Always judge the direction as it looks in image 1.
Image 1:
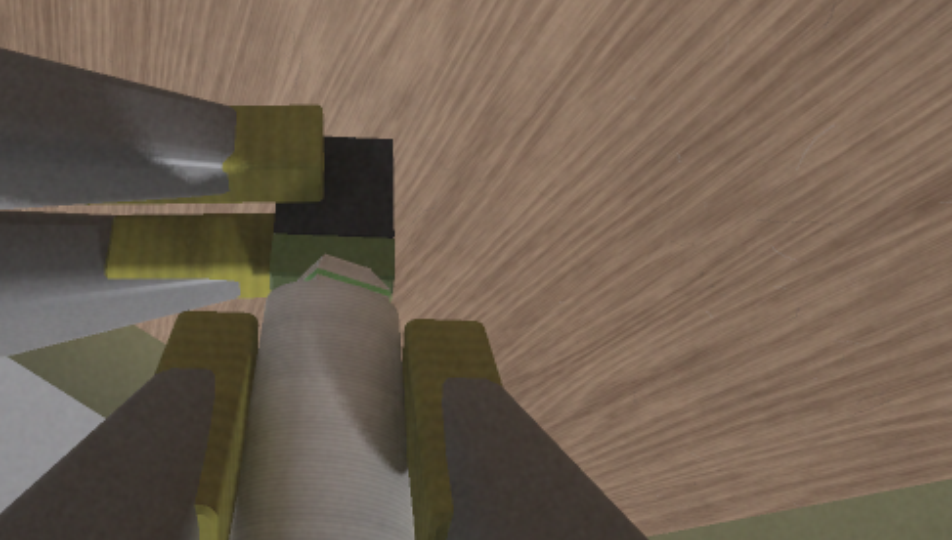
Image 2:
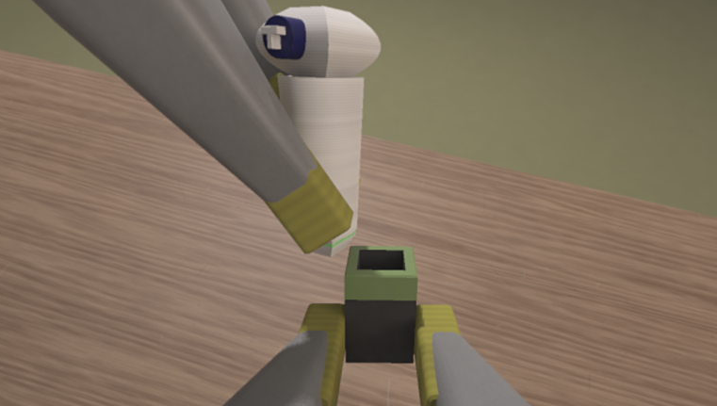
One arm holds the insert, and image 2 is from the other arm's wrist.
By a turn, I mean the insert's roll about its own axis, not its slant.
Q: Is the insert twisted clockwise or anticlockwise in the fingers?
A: clockwise
